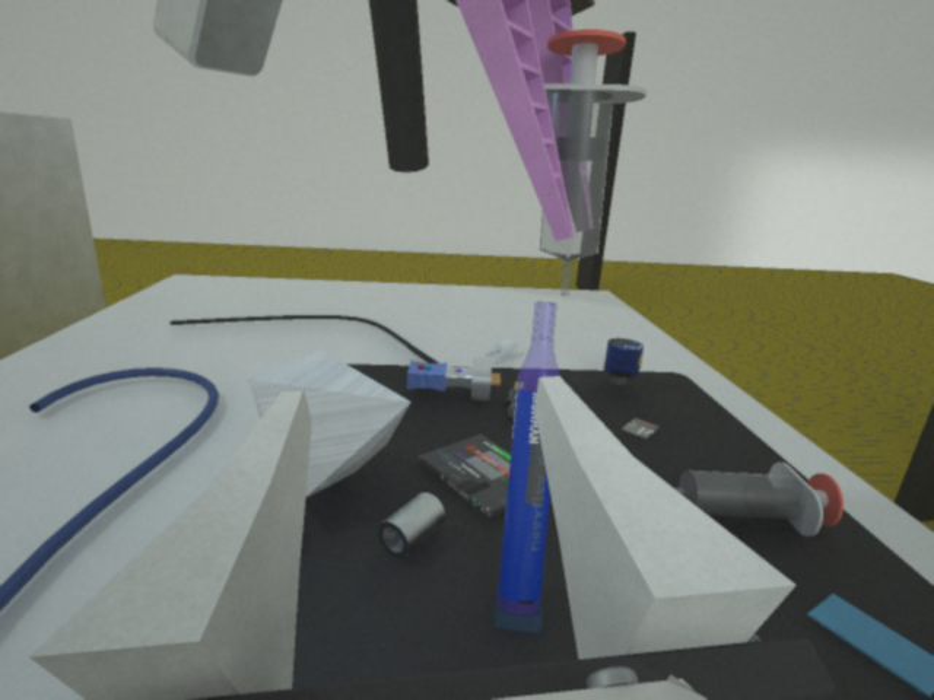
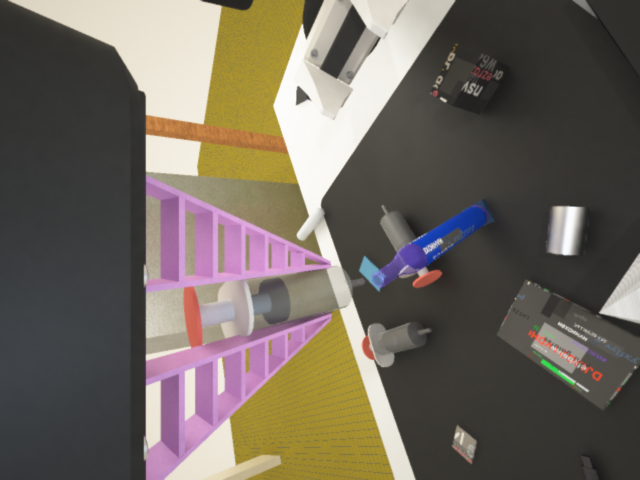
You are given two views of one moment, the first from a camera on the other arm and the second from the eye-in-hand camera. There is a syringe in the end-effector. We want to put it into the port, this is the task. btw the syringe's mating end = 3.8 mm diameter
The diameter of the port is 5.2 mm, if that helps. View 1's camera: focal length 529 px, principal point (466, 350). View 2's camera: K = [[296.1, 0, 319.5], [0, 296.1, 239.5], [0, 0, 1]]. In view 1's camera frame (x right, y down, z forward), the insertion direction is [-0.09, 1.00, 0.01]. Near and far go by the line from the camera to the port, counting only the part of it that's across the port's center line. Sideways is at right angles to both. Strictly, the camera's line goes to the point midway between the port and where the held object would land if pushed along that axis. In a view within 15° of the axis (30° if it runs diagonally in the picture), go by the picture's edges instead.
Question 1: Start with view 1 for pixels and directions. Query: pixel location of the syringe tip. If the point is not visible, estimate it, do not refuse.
(564, 294)
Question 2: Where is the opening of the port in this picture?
(546, 302)
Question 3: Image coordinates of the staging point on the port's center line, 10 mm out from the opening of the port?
(548, 275)
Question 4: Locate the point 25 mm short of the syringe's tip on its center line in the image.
(570, 224)
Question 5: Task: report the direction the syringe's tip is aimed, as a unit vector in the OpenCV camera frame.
[-0.03, 0.96, 0.27]
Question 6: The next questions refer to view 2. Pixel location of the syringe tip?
(363, 281)
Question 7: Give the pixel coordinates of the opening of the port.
(377, 280)
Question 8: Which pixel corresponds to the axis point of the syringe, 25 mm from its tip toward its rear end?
(323, 290)
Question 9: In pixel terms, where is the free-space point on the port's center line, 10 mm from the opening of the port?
(364, 289)
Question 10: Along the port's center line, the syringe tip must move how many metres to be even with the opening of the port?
0.003 m
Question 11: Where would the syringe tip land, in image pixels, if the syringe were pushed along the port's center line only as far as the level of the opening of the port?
(367, 279)
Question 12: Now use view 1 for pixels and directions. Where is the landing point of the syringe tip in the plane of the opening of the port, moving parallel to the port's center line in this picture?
(563, 303)
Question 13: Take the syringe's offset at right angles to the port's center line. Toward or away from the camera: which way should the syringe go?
Away from the camera
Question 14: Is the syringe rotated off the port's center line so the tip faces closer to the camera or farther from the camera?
farther
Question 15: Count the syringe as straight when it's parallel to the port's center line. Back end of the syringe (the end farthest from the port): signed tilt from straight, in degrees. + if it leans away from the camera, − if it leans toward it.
-15°
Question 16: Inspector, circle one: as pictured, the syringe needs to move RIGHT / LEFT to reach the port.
Left
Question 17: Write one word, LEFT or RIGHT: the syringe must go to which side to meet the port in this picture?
LEFT
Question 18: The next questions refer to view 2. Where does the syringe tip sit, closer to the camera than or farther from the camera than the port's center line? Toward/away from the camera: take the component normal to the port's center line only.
farther
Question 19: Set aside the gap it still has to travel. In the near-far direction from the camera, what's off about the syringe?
It's too far from the camera.
